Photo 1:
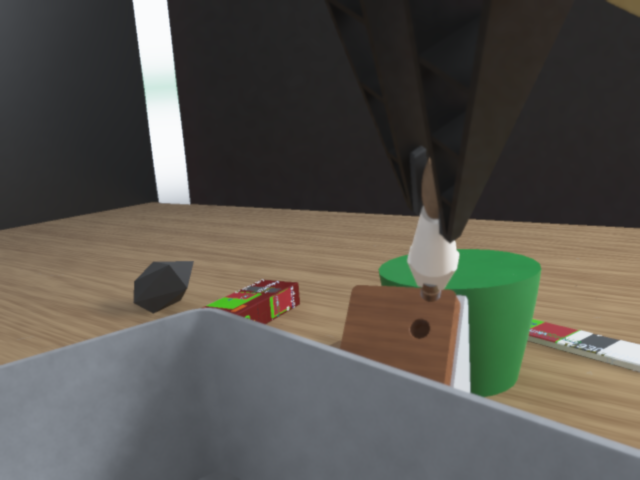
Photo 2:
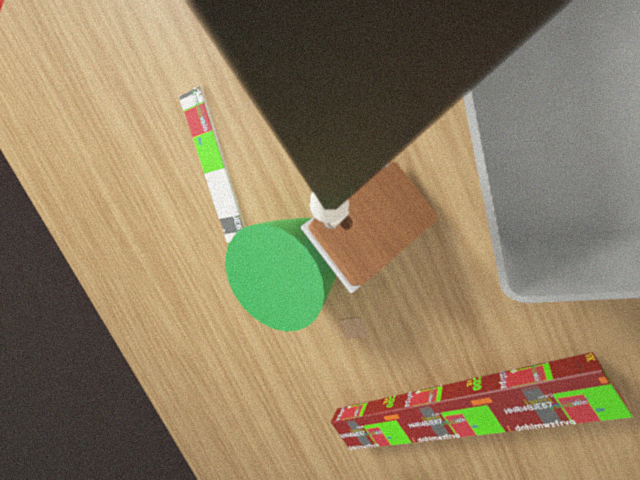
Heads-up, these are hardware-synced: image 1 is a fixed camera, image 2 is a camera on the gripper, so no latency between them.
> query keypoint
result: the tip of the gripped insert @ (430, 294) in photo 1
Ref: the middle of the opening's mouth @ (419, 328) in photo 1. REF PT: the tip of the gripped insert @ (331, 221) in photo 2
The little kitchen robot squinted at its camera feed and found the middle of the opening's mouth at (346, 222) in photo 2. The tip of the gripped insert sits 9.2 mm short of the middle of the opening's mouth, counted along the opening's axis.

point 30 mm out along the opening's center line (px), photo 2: (370, 204)
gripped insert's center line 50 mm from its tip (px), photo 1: (437, 201)
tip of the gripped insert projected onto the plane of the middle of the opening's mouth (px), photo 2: (326, 226)
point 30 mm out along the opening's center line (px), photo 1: (396, 298)
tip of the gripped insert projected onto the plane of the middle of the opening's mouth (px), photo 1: (436, 303)
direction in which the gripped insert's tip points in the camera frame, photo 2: [0.07, 0.25, 0.96]
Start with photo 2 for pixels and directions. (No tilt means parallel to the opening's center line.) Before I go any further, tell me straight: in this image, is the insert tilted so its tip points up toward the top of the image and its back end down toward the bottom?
No
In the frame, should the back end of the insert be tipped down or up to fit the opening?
down
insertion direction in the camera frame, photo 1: [0.38, 0.43, 0.82]
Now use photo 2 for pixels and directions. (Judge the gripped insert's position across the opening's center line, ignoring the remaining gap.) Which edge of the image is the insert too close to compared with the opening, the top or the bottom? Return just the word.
bottom
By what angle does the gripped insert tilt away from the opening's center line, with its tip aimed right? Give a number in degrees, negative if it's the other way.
18.7
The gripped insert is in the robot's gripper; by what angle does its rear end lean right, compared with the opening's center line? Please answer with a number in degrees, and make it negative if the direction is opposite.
-18.7
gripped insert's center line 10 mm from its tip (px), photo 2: (330, 214)
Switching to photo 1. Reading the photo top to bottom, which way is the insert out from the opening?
Toward the top
